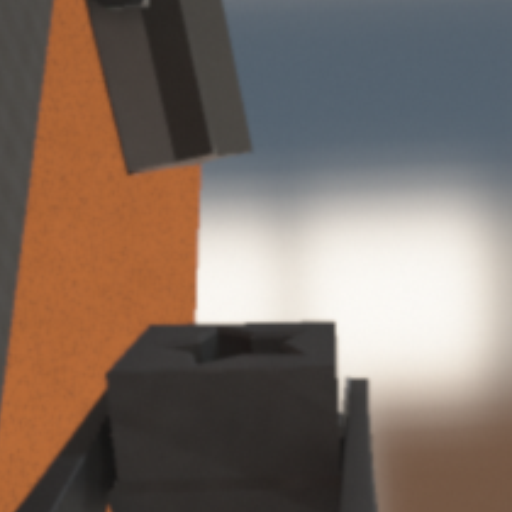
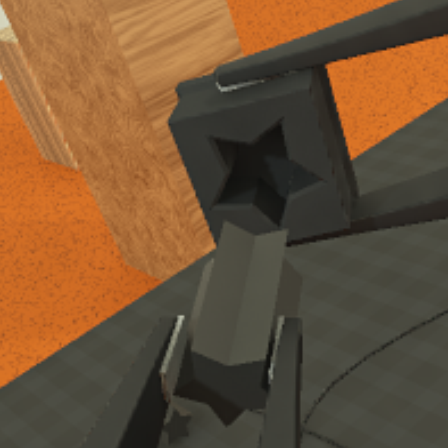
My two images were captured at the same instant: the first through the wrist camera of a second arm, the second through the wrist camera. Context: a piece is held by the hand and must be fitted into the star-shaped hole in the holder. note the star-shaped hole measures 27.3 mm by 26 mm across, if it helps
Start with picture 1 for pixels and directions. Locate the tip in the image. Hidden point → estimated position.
(184, 163)

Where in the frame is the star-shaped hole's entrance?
(233, 342)

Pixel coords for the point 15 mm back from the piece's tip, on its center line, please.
(162, 65)

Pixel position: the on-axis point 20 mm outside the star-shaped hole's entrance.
(225, 225)

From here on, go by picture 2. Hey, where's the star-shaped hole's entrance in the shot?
(261, 177)

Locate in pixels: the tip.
(254, 258)

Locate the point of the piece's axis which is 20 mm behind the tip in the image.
(241, 321)

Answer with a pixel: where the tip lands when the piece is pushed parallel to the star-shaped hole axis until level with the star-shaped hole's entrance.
(269, 199)

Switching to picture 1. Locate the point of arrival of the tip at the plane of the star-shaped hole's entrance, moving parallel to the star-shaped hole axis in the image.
(199, 343)

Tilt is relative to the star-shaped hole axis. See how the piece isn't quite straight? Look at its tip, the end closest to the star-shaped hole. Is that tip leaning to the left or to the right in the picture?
Right

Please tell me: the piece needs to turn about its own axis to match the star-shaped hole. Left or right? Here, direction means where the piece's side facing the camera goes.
Right

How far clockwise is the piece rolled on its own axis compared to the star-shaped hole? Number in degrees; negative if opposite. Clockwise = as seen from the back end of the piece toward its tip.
22

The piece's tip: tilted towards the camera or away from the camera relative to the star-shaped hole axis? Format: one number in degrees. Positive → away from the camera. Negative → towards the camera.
-5

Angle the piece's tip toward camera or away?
away
